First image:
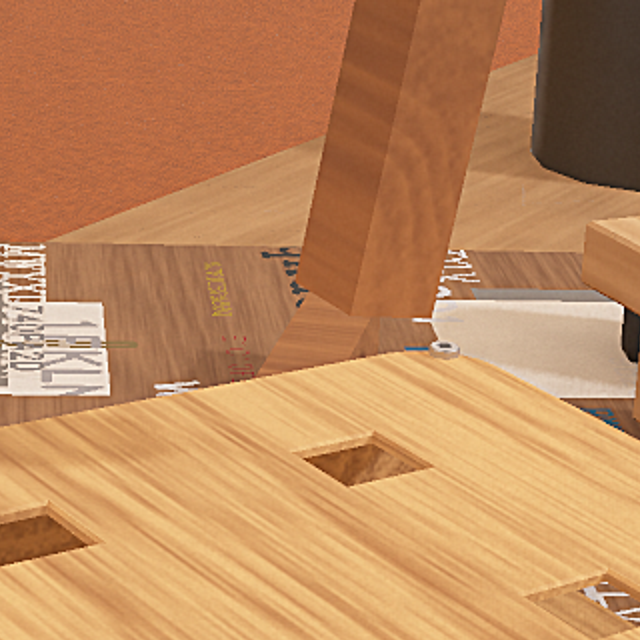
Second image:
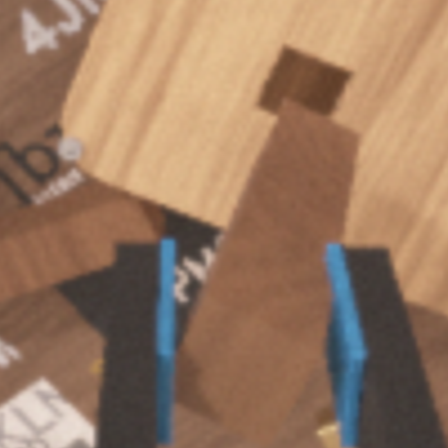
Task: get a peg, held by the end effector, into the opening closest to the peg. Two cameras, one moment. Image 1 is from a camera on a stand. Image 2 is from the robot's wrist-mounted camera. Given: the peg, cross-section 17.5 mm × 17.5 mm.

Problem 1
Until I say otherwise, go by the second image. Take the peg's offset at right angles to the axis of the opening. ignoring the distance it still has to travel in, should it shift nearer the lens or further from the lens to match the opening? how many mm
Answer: nearer the lens, 1.6 mm

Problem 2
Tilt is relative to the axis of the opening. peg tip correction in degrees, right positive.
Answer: -8

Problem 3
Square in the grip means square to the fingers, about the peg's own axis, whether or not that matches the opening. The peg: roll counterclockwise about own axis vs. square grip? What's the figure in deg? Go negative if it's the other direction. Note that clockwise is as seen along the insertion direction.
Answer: -23

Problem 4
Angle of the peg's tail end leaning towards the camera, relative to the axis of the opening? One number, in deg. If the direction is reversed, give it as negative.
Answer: 7

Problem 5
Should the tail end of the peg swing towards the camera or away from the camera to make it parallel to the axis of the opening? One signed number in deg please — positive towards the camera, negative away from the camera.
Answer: -7

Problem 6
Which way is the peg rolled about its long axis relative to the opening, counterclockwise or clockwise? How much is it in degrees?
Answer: 1° clockwise
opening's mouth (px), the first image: (360, 457)
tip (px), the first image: (363, 300)
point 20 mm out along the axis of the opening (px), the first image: (366, 352)
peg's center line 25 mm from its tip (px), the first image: (394, 160)
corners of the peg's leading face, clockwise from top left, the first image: (294, 281), (375, 285), (431, 318), (350, 316)
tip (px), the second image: (305, 150)
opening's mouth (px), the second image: (304, 92)
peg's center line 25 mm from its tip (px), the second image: (293, 192)
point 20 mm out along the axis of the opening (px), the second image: (308, 126)
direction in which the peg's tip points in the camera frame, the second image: [0.21, -0.24, 0.95]
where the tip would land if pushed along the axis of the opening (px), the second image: (300, 99)
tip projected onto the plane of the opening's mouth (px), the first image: (355, 454)

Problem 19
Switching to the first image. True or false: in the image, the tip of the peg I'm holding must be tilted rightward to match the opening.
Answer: True

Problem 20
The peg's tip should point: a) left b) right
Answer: b
